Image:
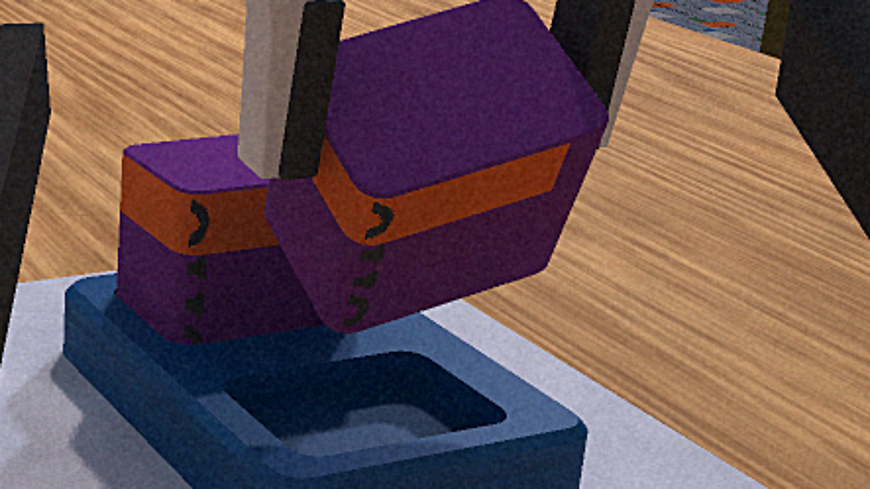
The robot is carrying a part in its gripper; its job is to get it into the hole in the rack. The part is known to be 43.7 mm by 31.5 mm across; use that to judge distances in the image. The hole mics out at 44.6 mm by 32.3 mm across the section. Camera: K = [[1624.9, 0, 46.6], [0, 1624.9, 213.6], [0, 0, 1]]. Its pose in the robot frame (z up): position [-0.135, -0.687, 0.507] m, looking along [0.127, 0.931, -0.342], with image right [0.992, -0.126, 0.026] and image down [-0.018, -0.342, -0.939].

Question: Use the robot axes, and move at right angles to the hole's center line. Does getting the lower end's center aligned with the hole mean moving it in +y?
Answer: no
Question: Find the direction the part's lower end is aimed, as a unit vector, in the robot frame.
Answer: [0.10, 0.55, -0.83]
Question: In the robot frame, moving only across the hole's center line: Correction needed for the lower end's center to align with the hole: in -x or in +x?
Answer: -x
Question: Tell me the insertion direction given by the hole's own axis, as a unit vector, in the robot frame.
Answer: [0.00, 0.00, -1.00]
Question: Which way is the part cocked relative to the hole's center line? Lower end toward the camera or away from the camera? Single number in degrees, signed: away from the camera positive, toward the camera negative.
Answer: 34
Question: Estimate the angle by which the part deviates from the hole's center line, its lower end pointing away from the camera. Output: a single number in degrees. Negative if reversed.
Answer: 34
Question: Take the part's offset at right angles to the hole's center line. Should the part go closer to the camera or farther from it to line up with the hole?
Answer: Closer
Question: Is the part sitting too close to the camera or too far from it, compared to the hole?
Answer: Too far
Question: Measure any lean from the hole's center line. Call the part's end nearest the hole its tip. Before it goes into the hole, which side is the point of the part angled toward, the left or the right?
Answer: It's angled toward the left.
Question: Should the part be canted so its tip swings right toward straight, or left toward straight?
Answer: Right
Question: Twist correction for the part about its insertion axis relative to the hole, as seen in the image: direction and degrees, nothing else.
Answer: counterclockwise 2°
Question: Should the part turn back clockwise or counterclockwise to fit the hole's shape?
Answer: counterclockwise
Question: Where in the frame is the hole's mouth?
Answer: (362, 399)
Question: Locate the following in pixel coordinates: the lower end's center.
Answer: (404, 234)
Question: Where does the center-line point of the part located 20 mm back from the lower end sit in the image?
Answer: (424, 165)
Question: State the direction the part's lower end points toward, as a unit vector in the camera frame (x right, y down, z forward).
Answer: [0.01, 0.59, 0.81]
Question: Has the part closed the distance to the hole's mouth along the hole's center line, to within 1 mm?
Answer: no
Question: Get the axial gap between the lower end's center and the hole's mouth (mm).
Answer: 31 mm
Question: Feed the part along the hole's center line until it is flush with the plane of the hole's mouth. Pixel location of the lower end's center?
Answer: (387, 392)
